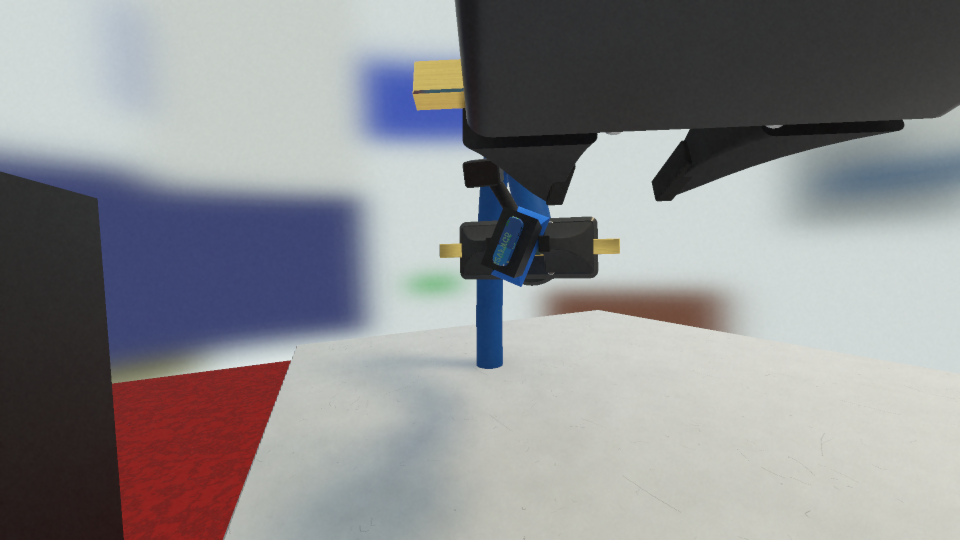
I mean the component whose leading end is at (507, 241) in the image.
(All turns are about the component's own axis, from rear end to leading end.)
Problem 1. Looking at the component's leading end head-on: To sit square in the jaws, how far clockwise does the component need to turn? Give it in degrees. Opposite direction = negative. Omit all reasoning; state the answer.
-24
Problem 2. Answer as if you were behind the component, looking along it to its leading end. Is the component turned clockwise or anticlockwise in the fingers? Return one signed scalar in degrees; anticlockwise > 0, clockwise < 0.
24
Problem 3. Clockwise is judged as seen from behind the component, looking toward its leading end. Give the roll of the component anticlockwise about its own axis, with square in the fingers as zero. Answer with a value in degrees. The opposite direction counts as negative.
24
